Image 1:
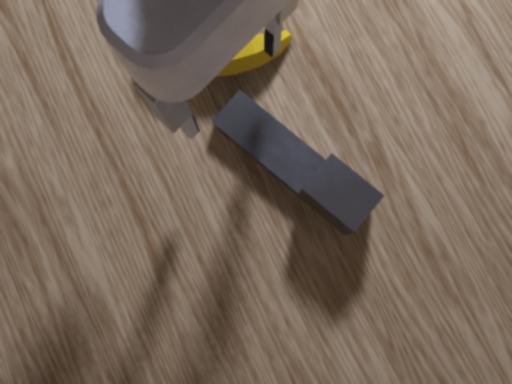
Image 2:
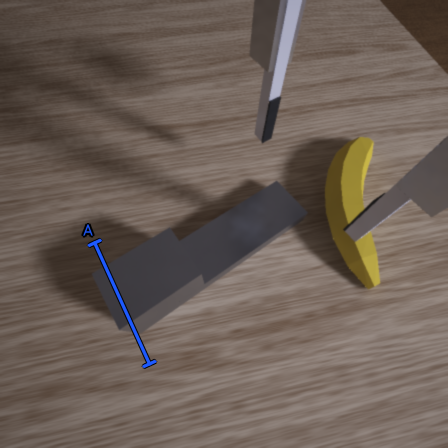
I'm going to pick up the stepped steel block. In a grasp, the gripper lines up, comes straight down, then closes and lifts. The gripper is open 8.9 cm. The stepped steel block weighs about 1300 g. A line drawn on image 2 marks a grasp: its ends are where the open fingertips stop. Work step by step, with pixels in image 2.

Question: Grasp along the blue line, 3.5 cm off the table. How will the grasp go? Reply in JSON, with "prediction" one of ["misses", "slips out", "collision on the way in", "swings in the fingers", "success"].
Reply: Open fingertips: (94, 242) and (149, 363)
Way in: clear.
The fingers overlap it by 0.9 cm from their tips.
Width at the pads: 4.0 cm
Once gripped, the pads press on it head-on.
Weight: about 1300 g
Center of mass: (192, 260), 5.3 cm horizontally from the middle of where it's gripped
That's more twist than the pads can resist.
Answer: {"prediction": "swings in the fingers"}
